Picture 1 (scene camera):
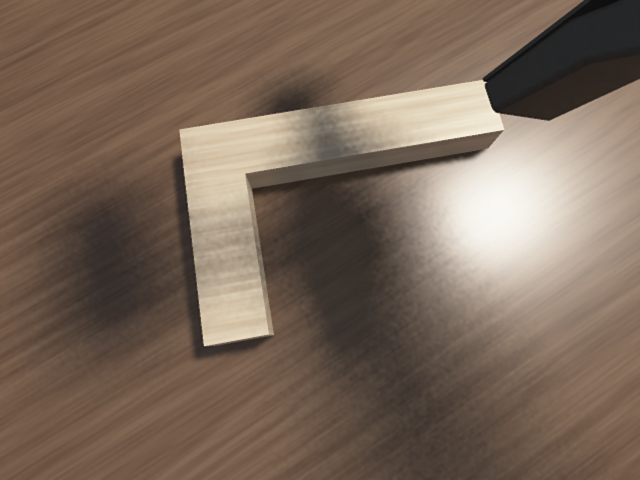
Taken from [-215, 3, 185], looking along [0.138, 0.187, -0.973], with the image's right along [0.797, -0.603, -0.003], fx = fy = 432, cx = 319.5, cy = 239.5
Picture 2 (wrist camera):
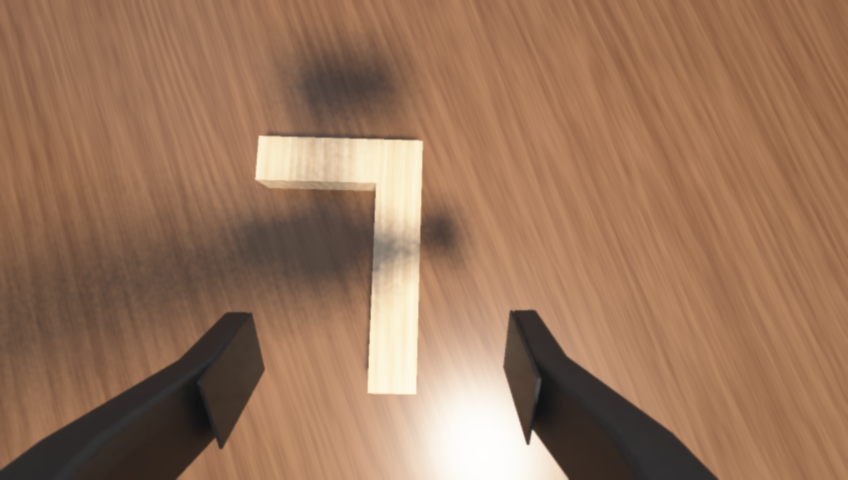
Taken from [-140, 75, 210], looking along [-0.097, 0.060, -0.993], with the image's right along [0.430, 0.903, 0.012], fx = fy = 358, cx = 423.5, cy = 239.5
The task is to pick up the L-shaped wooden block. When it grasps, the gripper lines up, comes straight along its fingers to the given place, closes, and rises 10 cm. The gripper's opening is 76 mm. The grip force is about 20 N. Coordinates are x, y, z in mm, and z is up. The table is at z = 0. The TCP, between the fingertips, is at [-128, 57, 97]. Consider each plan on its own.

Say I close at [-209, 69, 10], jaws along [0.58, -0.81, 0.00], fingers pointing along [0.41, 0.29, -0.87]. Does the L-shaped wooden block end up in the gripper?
Yes.

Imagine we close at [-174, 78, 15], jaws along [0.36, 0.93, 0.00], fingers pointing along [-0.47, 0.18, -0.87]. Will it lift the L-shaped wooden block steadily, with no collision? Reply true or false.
true

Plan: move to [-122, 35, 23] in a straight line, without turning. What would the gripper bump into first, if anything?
Nothing

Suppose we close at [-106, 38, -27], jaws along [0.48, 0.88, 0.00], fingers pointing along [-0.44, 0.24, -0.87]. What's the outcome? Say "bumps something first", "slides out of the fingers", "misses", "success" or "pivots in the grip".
bumps something first

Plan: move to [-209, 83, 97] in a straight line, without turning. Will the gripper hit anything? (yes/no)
no

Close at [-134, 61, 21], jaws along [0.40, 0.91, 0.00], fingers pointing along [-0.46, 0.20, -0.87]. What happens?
It's held firmly, and lifts cleanly.

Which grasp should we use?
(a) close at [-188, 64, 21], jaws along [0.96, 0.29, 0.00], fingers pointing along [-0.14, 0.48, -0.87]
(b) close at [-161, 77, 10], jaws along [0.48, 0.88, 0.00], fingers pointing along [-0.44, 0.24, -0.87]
(b)

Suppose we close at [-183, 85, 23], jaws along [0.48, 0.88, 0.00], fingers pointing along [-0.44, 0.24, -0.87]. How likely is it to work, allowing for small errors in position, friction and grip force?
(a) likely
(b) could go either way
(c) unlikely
b

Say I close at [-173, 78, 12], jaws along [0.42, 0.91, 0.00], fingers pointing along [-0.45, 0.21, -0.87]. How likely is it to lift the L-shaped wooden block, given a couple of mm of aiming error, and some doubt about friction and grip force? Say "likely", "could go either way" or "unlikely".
likely

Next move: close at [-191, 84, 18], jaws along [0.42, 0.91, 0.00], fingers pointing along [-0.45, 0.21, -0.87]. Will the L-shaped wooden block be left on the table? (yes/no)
no
